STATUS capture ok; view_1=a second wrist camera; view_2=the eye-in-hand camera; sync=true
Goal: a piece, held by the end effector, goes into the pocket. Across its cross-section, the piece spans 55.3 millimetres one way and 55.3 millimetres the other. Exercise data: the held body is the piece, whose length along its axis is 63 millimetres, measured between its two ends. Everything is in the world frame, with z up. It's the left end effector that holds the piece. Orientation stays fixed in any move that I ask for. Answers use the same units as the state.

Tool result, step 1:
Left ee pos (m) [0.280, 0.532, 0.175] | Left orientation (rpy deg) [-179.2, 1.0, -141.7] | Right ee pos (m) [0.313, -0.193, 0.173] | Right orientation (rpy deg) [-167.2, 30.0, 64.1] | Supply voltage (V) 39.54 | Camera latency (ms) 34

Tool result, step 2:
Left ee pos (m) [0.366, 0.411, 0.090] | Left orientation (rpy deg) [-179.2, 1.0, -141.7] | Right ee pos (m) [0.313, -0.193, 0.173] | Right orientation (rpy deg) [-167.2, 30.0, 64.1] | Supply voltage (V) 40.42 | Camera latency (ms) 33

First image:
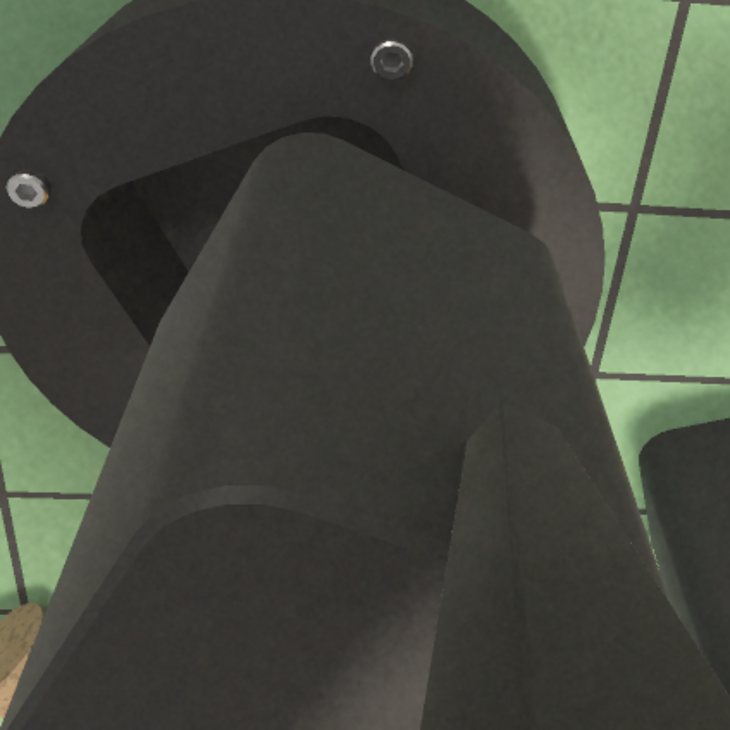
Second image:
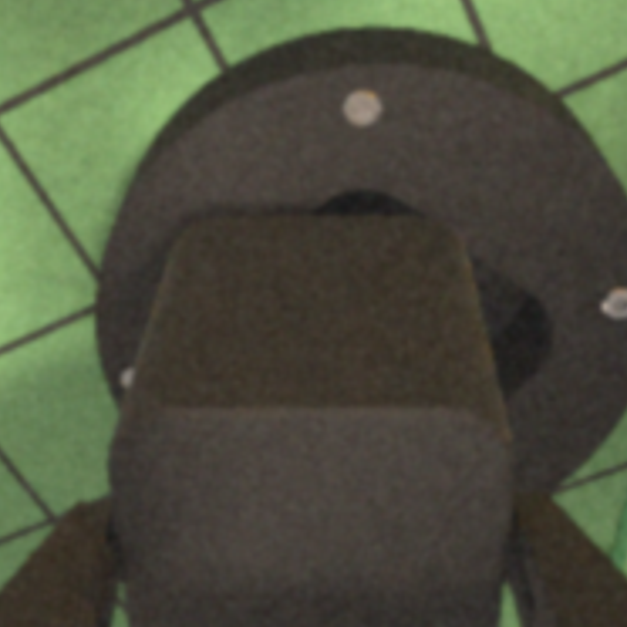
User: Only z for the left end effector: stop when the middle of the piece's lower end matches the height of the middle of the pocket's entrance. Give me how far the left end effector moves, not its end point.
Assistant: [0.000, 0.000, -0.013]

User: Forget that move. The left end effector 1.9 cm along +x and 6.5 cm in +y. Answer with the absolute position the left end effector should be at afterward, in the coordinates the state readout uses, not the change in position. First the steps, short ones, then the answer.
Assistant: Now at [0.366, 0.411, 0.090]
Move by [0.019, 0.065, 0.000]
x: 0.366 + 0.019 = 0.385
y: 0.411 + 0.065 = 0.476
z: 0.090 + 0.000 = 0.090
Answer: [0.385, 0.476, 0.090]
